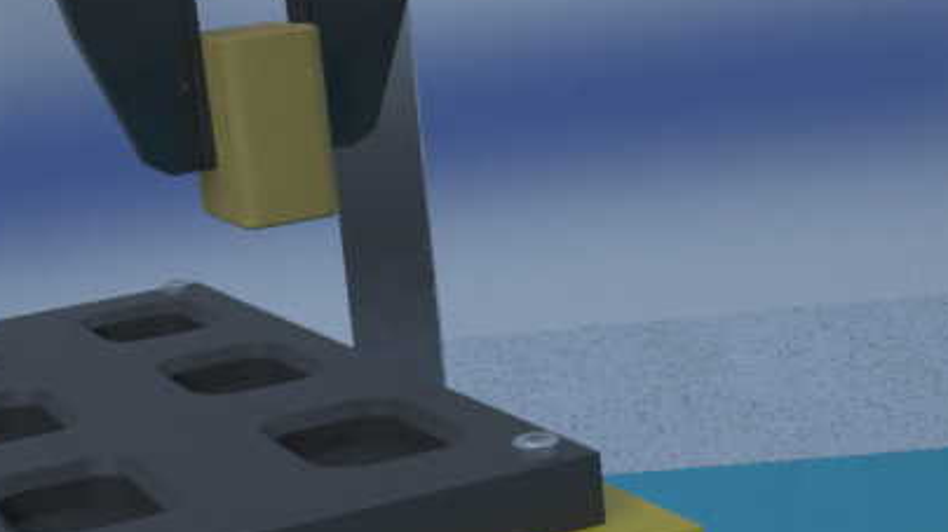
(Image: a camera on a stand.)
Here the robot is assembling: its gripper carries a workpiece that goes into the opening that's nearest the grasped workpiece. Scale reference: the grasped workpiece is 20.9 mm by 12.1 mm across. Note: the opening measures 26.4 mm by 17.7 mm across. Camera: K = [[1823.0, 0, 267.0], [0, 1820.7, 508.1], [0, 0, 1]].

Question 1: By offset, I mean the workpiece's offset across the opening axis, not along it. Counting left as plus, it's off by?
8 mm
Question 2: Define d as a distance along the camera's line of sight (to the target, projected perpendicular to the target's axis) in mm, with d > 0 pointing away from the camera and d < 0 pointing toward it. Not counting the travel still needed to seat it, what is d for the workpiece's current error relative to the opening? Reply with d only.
-4
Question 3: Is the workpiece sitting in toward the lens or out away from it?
in
